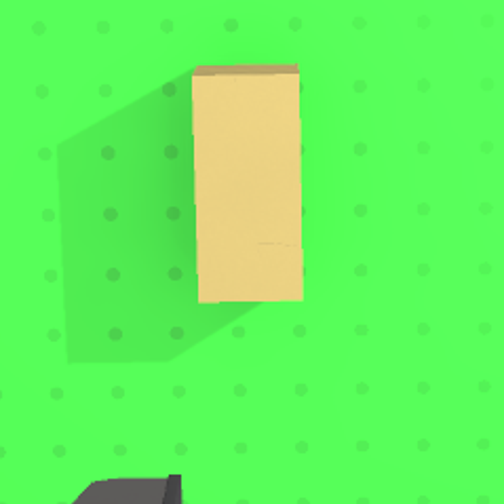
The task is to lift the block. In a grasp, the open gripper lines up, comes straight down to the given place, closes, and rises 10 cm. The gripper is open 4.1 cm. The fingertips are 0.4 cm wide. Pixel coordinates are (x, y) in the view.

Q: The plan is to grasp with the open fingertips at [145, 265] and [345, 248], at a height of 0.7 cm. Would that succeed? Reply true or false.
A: true
